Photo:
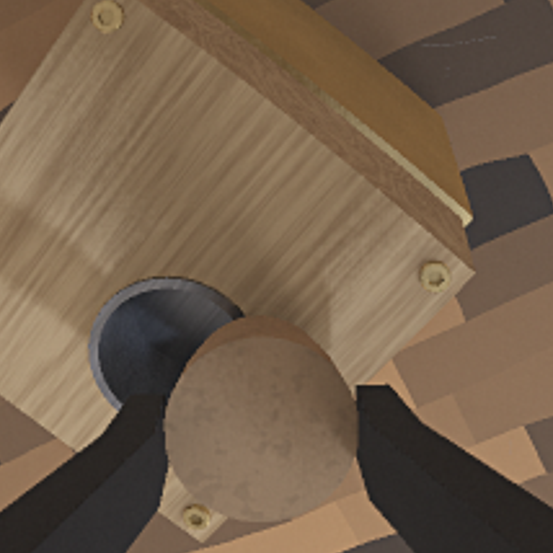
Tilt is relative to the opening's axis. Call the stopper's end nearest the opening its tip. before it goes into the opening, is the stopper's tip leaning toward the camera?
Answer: no

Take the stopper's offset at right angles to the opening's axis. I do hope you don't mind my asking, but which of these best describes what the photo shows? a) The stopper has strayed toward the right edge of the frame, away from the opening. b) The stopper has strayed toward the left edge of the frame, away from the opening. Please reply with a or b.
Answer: a

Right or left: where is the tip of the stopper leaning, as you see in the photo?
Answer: left
